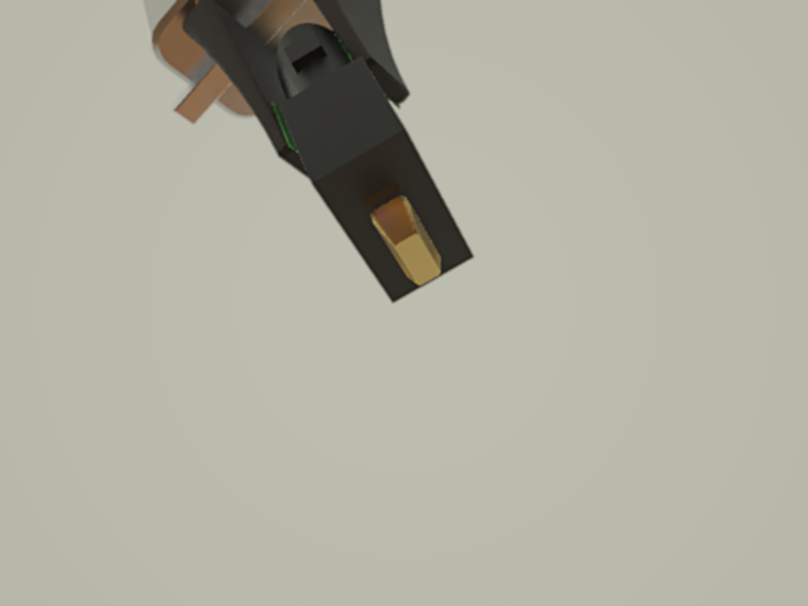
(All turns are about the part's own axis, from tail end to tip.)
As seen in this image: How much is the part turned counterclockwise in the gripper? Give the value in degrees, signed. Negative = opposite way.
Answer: -17.5
